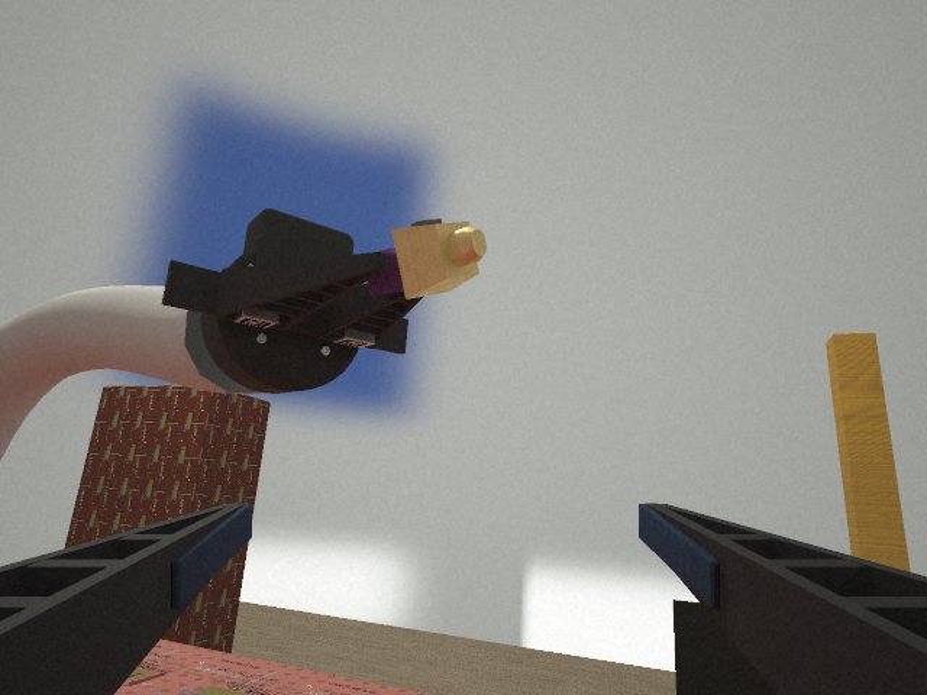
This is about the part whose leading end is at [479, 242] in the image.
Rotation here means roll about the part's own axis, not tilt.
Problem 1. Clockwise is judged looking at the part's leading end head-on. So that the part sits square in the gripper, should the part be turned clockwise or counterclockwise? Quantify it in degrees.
22.4° clockwise
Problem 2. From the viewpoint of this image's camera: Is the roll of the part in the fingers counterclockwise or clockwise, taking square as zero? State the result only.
counterclockwise
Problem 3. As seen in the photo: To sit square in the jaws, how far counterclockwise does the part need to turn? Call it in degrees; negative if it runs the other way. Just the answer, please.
-22.4
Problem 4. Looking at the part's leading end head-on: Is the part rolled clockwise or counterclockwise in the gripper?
counterclockwise
